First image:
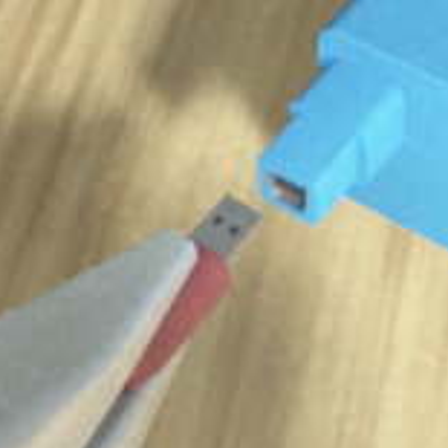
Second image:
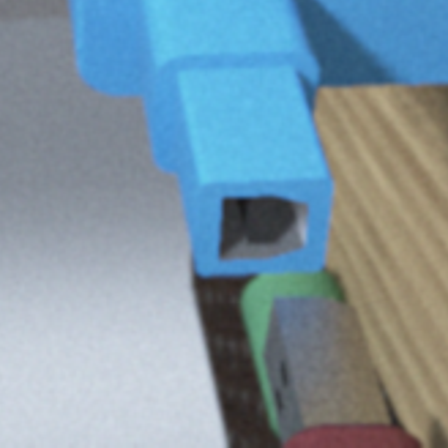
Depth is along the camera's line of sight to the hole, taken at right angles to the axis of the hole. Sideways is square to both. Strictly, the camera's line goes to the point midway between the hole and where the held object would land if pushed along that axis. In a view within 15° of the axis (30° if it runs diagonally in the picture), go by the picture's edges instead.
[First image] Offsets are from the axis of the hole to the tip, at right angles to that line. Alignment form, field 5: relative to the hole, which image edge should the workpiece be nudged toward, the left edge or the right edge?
Right edge
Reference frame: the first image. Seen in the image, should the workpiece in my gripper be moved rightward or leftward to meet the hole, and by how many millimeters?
Rightward, 3 mm
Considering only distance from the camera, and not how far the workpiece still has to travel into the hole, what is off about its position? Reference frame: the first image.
It is too far from the camera
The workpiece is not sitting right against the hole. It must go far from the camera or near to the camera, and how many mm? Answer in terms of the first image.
Near to the camera, by 5 mm.
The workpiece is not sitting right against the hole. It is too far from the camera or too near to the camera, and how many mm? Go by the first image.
Too far from the camera, by 5 mm.
